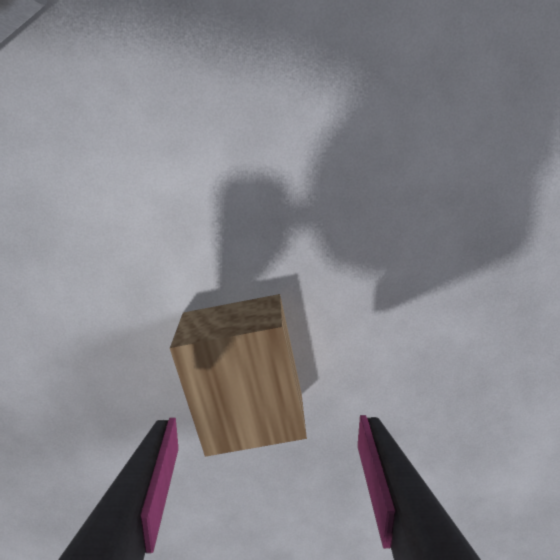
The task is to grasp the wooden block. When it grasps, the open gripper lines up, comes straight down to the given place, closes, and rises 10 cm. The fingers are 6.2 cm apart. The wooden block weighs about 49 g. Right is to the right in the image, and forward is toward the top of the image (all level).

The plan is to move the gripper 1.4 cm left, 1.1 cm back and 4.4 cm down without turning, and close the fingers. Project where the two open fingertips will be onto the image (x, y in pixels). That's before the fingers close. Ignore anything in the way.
(165, 386) and (308, 384)

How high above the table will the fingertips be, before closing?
2.3 cm

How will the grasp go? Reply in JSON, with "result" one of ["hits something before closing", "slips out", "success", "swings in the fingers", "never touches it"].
{"result": "success"}
